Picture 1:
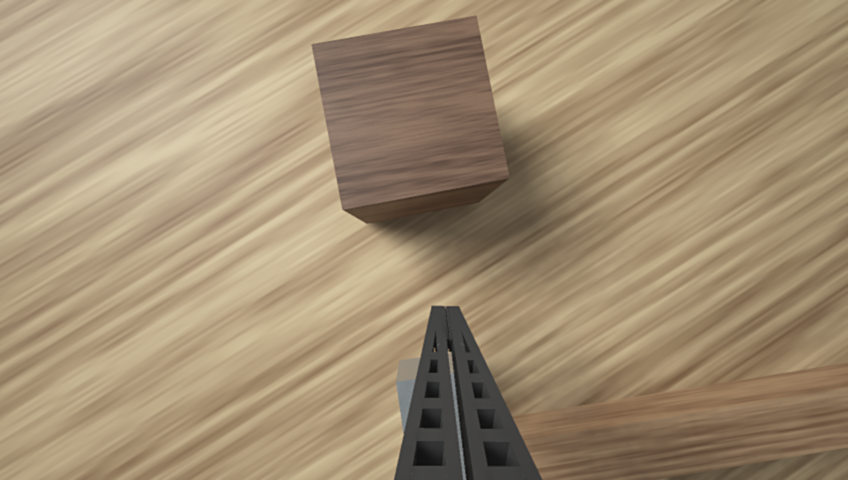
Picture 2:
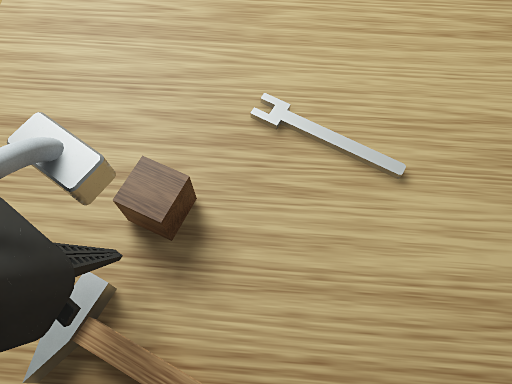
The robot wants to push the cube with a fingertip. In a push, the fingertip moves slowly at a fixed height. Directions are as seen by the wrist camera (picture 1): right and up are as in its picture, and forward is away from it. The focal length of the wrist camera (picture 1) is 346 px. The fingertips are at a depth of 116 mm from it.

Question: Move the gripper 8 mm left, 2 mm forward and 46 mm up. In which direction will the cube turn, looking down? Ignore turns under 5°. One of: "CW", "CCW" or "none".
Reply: none
